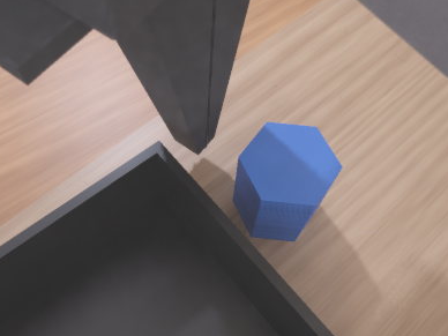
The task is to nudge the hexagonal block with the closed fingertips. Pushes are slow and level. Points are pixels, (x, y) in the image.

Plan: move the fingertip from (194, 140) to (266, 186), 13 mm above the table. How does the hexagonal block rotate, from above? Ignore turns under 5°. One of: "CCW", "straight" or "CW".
straight
